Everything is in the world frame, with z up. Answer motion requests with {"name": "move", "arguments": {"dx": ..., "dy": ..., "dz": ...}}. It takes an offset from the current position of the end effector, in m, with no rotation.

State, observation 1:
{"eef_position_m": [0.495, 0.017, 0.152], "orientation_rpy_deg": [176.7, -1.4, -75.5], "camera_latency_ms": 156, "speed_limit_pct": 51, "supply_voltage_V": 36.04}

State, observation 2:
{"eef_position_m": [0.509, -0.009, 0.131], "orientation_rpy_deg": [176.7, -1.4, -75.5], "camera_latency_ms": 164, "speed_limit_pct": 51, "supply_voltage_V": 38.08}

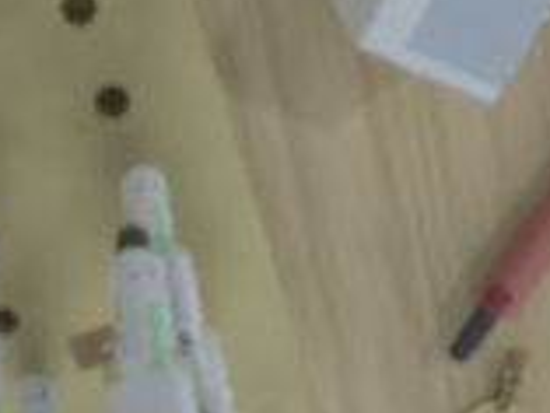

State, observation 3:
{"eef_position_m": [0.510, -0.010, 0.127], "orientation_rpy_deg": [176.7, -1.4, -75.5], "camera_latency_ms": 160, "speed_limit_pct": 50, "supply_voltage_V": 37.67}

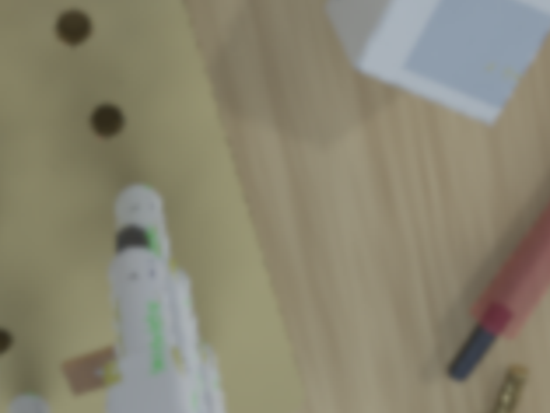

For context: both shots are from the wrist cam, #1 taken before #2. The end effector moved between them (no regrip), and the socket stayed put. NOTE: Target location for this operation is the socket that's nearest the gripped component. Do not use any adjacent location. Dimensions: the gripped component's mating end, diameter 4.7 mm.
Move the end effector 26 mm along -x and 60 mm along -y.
{"name": "move", "arguments": {"dx": -0.026, "dy": -0.060, "dz": 0.000}}

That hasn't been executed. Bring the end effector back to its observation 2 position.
{"name": "move", "arguments": {"dx": -0.001, "dy": 0.001, "dz": 0.004}}
